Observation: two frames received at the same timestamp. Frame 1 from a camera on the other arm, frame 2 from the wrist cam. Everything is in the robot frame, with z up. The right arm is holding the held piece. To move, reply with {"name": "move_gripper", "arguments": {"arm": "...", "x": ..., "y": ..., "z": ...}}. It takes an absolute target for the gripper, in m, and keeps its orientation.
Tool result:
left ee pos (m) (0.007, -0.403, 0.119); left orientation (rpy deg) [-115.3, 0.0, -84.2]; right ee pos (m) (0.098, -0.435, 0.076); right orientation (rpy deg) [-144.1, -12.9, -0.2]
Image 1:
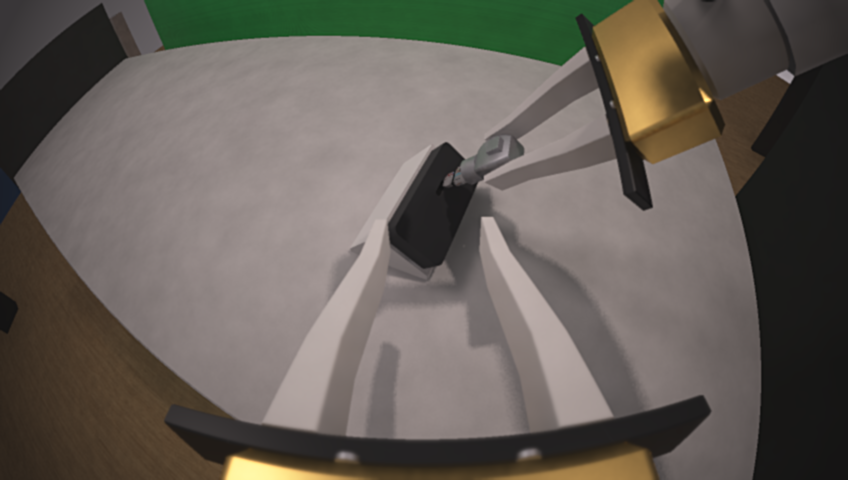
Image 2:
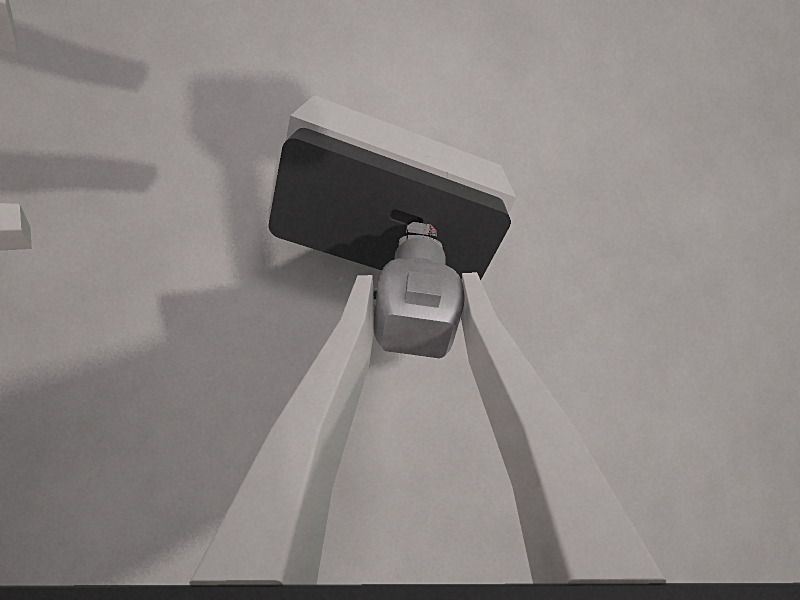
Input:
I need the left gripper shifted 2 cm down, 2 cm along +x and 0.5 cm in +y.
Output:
{"name": "move_gripper", "arguments": {"arm": "left", "x": 0.027, "y": -0.398, "z": 0.099}}
